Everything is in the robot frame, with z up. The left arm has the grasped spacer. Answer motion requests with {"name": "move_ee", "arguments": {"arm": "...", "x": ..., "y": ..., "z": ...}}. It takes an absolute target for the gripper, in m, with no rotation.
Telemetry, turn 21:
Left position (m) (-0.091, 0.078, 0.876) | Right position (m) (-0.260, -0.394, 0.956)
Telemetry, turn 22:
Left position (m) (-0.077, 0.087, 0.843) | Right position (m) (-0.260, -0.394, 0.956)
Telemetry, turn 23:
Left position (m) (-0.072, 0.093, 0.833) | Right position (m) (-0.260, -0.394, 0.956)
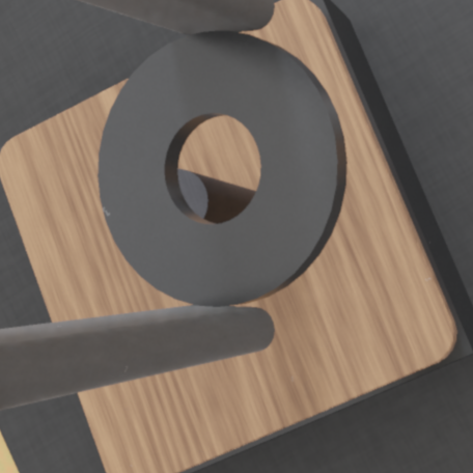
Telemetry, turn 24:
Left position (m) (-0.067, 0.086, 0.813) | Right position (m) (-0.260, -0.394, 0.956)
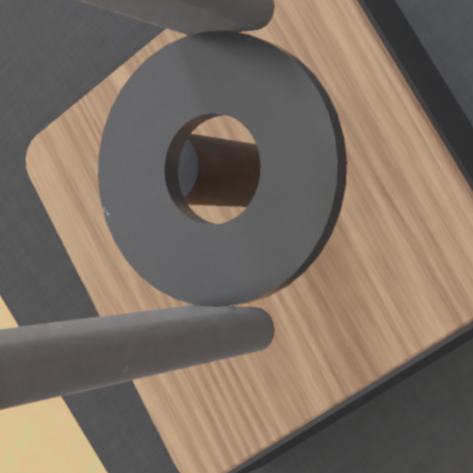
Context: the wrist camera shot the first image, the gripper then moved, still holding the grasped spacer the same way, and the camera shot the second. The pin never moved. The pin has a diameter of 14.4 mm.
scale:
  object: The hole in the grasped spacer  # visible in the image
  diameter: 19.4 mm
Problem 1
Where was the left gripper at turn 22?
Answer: (-0.077, 0.087, 0.843)
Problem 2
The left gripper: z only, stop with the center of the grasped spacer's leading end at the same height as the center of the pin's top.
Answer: {"name": "move_ee", "arguments": {"arm": "left", "x": -0.067, "y": 0.086, "z": 0.804}}
